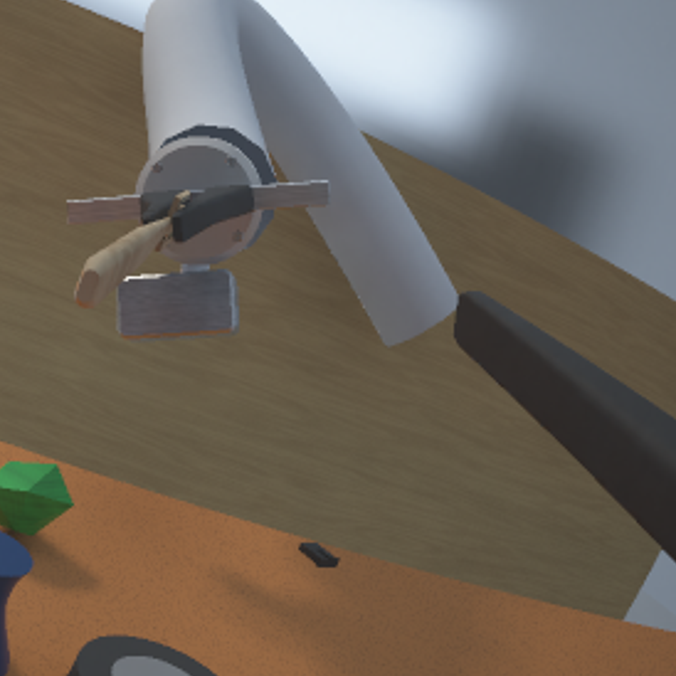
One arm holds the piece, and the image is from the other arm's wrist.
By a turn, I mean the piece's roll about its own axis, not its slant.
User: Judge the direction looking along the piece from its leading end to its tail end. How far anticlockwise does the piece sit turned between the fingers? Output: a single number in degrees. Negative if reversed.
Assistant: -27

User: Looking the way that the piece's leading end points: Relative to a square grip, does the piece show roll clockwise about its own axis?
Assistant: no

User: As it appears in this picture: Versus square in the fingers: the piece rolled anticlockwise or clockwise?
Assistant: clockwise

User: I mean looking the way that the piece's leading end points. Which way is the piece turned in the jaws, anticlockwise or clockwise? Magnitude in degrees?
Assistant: anticlockwise, 27°
